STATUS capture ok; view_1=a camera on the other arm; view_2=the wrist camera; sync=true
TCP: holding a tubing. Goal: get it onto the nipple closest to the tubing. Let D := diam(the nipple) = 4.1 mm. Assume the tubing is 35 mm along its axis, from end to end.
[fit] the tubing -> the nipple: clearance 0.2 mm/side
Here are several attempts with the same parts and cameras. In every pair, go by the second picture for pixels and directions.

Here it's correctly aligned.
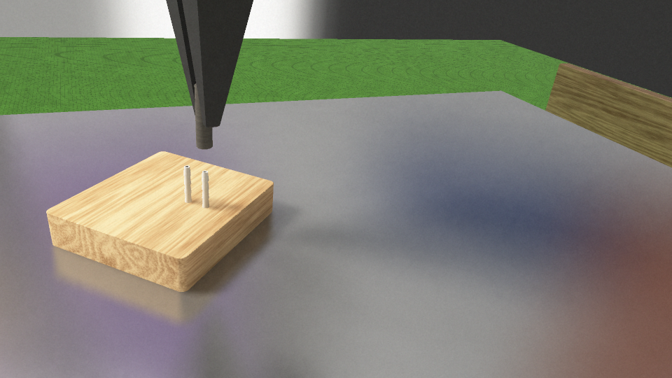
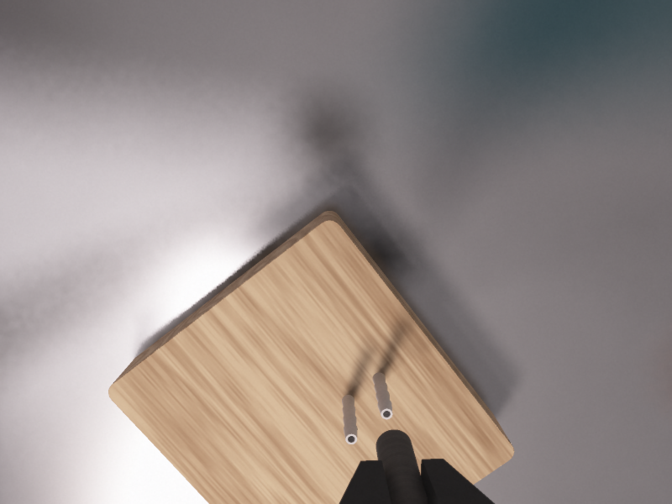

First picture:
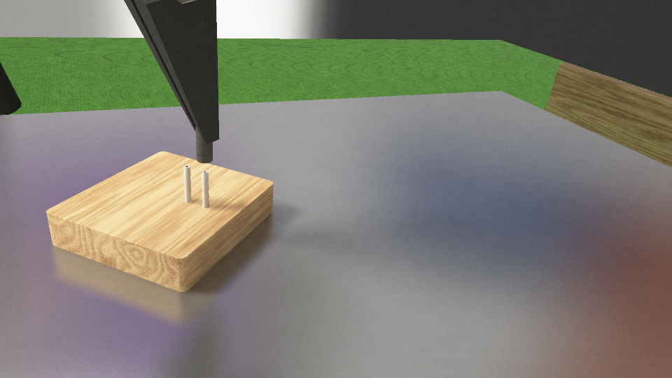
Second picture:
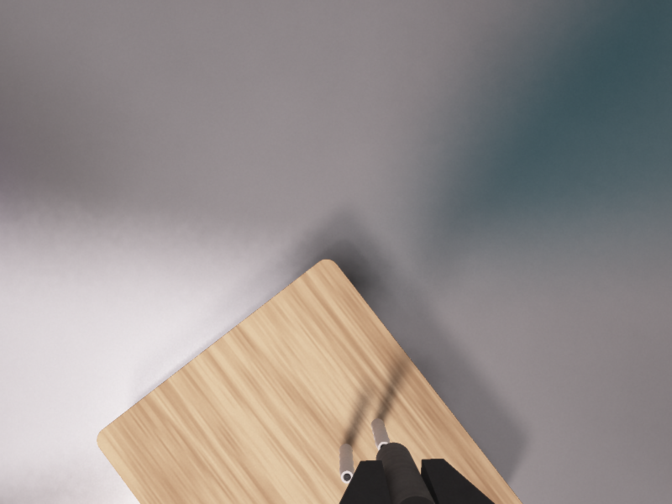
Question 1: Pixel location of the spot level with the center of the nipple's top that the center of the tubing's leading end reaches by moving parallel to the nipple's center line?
(390, 450)
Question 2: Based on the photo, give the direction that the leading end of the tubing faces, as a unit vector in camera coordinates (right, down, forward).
[-0.02, 0.06, 1.00]
